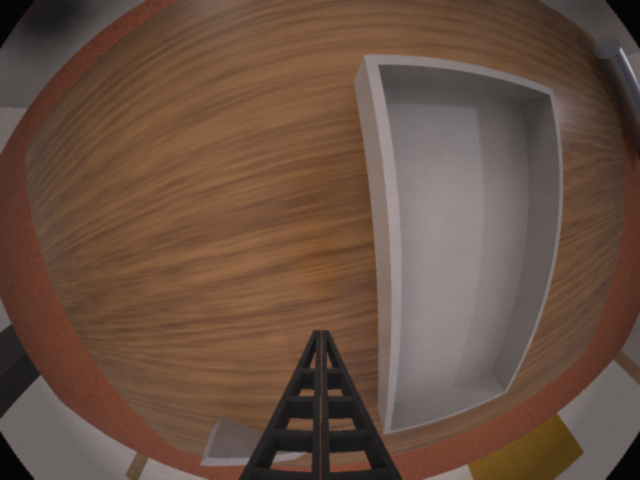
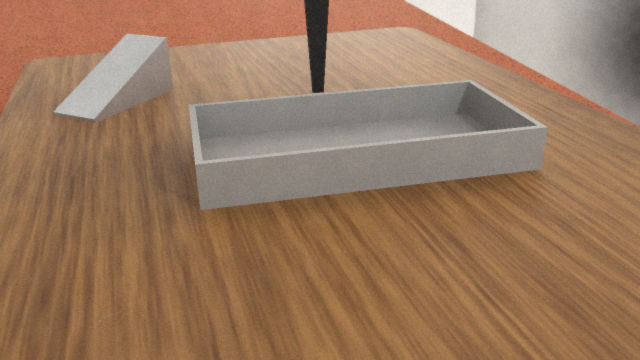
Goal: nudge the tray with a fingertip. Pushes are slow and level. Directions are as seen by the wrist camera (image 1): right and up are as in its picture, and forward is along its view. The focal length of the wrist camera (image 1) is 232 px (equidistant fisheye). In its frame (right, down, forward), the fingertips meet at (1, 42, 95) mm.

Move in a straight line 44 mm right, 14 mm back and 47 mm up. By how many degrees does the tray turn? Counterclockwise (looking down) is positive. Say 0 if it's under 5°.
-15
